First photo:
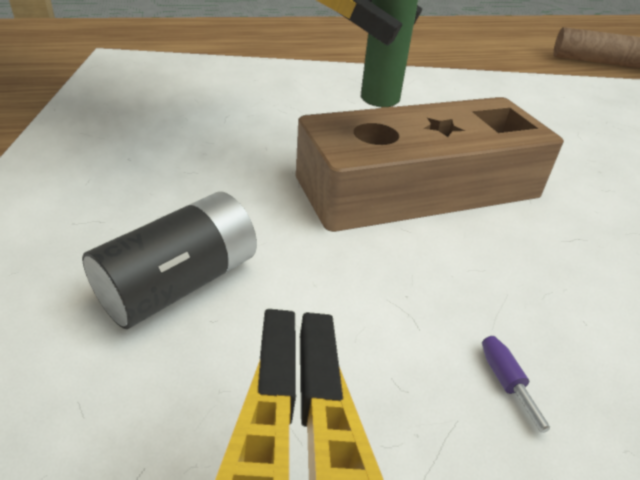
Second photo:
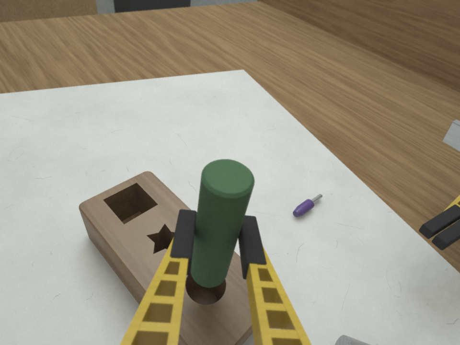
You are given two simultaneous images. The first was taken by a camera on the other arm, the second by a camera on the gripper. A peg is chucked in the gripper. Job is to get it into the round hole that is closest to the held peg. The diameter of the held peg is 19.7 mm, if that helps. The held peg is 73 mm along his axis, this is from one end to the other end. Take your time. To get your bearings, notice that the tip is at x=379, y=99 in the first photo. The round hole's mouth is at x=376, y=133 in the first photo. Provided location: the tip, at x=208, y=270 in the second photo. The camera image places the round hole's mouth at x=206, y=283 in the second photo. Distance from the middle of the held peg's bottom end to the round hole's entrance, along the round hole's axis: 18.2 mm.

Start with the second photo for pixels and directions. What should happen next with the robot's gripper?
It's lined up and straight, so guide it straight in.

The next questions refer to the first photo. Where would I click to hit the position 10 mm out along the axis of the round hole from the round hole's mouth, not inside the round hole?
x=379, y=115

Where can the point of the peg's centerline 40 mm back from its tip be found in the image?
x=392, y=14

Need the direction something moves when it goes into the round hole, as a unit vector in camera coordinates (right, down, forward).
[-0.07, 0.77, 0.63]

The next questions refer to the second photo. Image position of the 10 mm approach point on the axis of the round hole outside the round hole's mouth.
x=207, y=276

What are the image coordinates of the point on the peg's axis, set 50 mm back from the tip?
x=220, y=214

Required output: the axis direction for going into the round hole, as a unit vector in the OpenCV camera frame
[-0.15, 0.71, 0.69]

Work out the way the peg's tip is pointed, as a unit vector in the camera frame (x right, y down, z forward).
[-0.15, 0.71, 0.69]

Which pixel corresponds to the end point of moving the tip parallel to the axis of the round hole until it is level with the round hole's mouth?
x=205, y=285

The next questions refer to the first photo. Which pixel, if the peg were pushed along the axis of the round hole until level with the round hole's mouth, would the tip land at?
x=374, y=133
